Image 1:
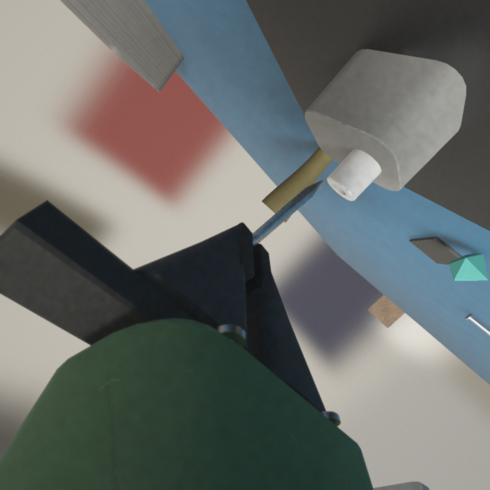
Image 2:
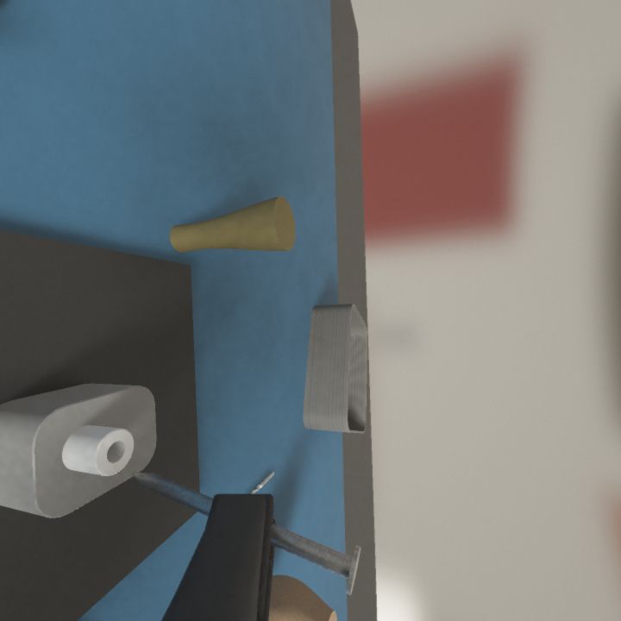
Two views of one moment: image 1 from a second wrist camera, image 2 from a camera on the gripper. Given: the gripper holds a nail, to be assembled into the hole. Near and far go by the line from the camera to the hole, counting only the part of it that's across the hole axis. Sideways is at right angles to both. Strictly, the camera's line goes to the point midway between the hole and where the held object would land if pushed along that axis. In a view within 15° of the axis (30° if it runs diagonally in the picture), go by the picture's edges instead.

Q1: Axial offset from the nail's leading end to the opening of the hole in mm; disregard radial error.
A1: 2.5 mm

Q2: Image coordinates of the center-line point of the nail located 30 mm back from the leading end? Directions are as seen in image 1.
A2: (259, 234)

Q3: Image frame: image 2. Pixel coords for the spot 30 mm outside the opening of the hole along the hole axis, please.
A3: (199, 463)

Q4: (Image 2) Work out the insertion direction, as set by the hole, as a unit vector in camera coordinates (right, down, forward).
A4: [-0.94, 0.04, 0.33]

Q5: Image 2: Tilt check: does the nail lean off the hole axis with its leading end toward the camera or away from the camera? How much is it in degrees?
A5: Toward, 6.2 deg

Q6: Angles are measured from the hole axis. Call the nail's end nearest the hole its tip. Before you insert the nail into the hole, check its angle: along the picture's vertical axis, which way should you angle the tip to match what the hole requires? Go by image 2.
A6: Down

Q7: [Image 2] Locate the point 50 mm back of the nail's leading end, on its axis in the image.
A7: (280, 537)

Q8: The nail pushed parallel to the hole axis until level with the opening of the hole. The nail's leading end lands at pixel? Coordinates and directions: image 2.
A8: (126, 472)

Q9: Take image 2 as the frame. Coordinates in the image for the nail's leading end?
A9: (132, 473)

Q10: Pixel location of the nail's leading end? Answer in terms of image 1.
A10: (322, 180)

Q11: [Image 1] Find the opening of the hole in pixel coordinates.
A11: (339, 190)

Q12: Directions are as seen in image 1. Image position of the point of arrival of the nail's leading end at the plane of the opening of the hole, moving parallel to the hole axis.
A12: (327, 175)

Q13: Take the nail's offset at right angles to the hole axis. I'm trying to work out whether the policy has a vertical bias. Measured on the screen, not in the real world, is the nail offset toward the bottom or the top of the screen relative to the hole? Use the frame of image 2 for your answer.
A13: Bottom

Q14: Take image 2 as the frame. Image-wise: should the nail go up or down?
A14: Up

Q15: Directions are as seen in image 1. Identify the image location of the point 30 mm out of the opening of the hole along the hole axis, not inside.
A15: (284, 248)

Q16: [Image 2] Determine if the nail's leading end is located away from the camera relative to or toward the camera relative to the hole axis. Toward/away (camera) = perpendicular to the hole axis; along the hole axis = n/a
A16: Away

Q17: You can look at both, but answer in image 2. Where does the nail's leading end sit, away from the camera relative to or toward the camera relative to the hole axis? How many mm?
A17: Away, 6.8 mm

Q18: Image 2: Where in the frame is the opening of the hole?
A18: (116, 451)
